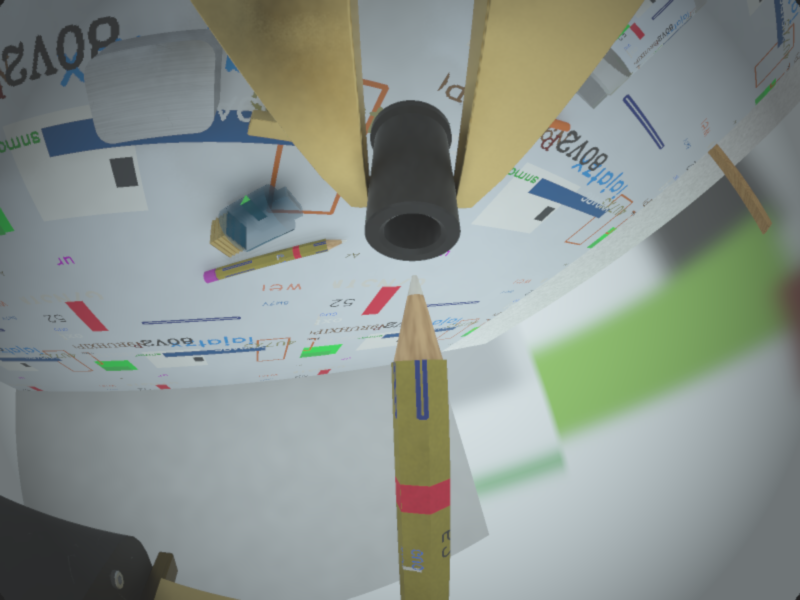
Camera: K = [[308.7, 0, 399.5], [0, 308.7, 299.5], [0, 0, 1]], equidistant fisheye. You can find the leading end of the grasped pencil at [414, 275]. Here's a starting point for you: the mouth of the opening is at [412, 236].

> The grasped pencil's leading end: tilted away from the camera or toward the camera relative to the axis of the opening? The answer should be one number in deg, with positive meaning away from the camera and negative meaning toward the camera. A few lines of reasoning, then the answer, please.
If it were straight, the grasped pencil would be seen about 60° from end-on
It's seen about 72° from end-on
Its rear end leans 72 - 60 = 12° away from the camera, so its leading end points toward the camera
Answer: -12
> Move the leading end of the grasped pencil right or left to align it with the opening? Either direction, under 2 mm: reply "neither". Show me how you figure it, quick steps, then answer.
Leading end at [414, 275], opening at [412, 236]
Gap along the axis ≈ 10.3 mm
Pushed straight in, it lands at [414, 235]
Its miss has a component of 1.5 px right
Scale that way ≈ 4.61 px/mm
Offset = 1.5 / 4.61 = 0.3 mm
Answer: neither
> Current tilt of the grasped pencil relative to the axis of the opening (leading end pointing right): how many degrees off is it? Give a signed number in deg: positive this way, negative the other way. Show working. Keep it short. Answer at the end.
Leading end at [414, 275]
50 mm back along its center line: [423, 523]
If it were straight, that would be at [413, 545]
The difference has a component of 10.4 px right
At about 5.56 px/mm, that's 10.4 / 5.56 = 1.9 mm
Its rear end leans asin(1.9 / 50) = 2° that way, so its leading end points left
Answer: -2
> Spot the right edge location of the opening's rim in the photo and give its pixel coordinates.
[441, 236]
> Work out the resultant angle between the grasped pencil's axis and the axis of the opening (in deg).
12°
